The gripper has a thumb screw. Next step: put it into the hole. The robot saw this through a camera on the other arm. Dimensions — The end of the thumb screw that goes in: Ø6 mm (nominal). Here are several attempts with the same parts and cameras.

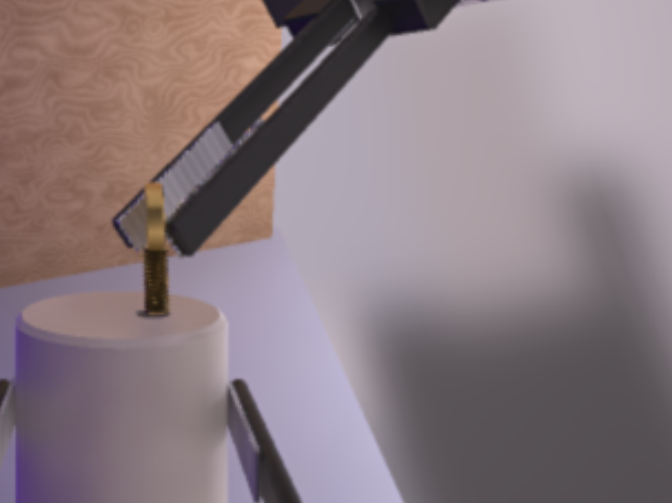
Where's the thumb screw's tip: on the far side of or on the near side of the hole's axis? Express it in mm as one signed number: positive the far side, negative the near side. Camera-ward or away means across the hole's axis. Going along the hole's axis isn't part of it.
+1

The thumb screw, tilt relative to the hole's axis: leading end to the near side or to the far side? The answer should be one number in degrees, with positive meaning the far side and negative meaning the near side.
-2

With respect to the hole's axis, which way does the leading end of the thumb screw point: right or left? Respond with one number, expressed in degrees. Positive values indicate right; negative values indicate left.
+1

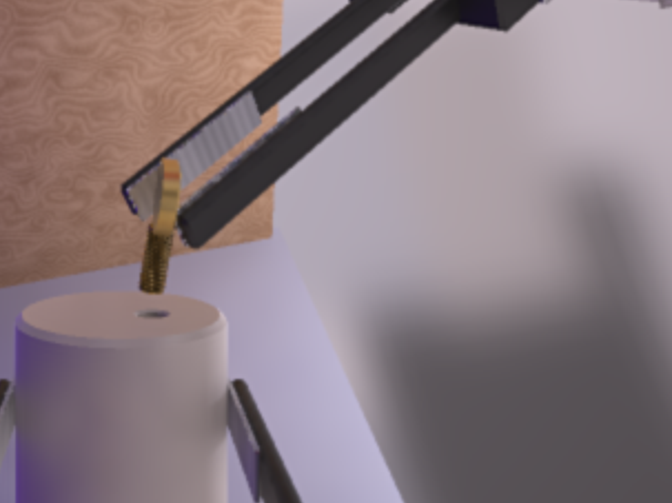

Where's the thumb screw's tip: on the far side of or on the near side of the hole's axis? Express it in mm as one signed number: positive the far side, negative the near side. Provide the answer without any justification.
-4

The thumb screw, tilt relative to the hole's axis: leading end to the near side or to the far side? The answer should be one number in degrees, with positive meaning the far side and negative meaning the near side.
+11

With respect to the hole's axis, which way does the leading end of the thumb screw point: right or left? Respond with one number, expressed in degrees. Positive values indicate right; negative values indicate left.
-9

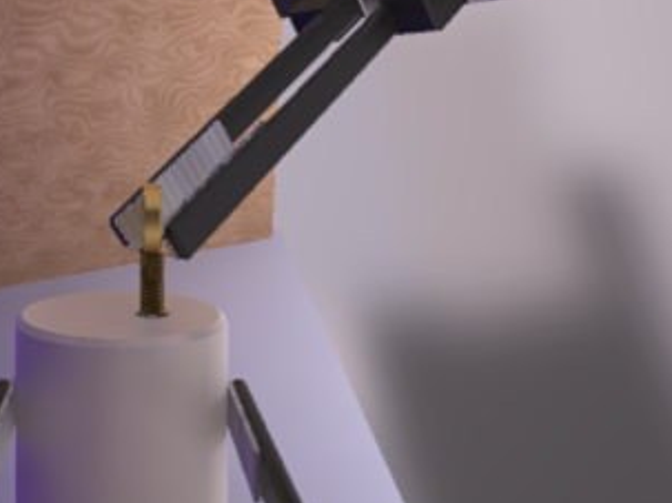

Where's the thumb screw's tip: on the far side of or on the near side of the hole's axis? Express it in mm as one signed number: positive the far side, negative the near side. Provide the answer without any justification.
0

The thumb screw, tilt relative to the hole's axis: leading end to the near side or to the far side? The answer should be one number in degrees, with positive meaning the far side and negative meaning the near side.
0

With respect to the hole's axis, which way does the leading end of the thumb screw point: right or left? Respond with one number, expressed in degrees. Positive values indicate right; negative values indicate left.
0

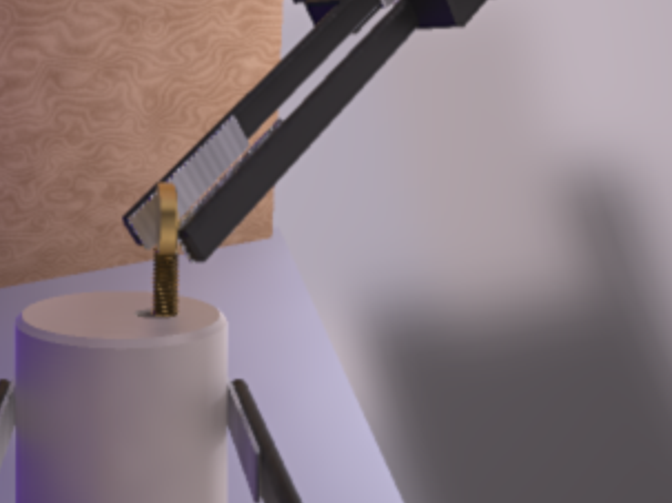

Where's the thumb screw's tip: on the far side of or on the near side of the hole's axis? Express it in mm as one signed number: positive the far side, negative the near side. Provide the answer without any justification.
-1

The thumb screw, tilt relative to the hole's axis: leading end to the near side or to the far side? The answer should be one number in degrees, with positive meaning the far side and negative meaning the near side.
+3

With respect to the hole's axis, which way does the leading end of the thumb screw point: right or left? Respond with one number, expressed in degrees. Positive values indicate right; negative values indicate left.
-1

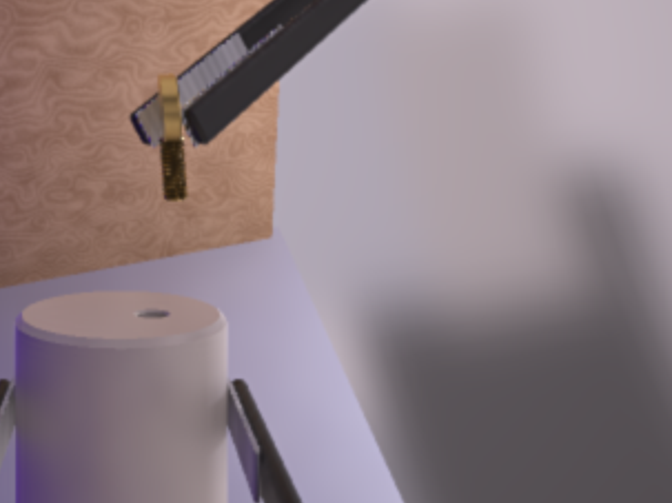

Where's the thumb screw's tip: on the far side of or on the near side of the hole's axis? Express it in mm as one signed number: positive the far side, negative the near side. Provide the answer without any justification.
+6

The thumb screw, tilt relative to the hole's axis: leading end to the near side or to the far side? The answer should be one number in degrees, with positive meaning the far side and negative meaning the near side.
+8

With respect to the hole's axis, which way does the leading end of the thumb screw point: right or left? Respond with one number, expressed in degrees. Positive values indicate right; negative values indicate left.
+4

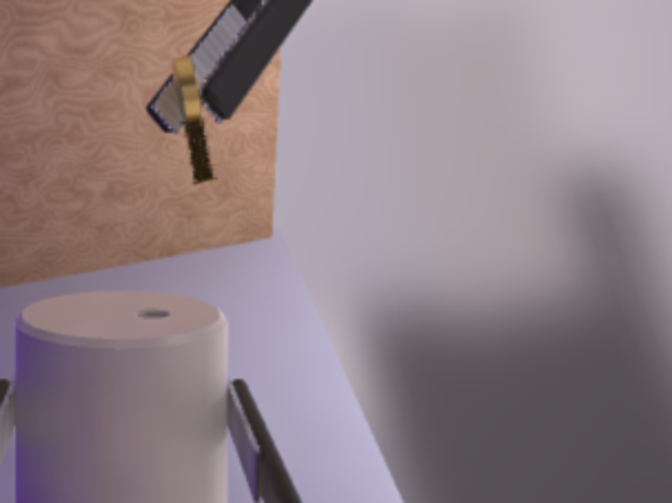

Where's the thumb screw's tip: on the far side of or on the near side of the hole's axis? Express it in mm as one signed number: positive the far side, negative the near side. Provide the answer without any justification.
+3

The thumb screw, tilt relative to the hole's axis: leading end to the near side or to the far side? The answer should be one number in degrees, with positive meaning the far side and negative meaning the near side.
-3

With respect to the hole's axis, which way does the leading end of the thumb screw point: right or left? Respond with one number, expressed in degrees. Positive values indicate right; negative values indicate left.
+11

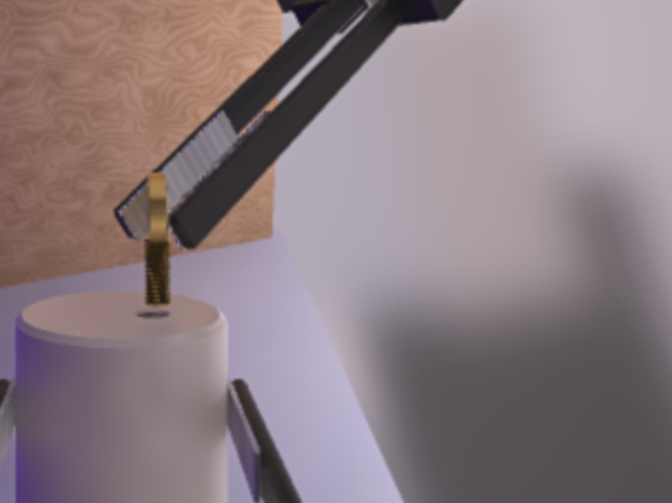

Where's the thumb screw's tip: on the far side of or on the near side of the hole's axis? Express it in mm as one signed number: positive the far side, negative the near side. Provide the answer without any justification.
-1

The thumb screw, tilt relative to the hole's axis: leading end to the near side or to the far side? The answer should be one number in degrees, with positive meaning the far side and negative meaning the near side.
0

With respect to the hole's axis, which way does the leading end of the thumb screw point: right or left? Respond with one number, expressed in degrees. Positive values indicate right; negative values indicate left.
0

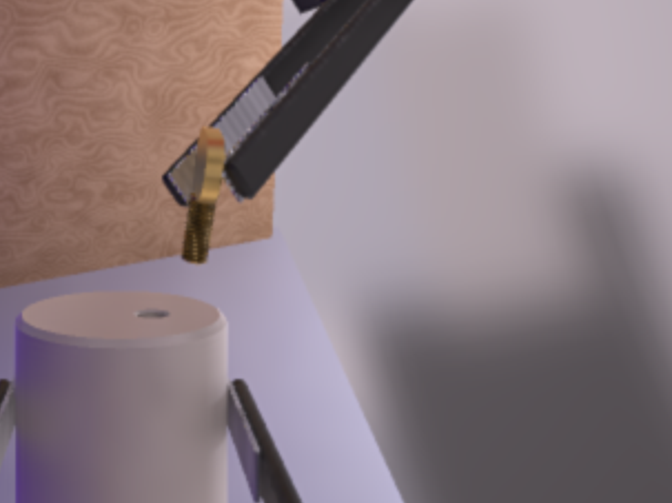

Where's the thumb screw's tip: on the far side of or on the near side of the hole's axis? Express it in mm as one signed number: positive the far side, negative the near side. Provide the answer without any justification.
-4

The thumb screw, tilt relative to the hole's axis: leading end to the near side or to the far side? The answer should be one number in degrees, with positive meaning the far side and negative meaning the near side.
+11

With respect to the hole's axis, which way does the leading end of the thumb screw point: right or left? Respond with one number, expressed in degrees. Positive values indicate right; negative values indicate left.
-8
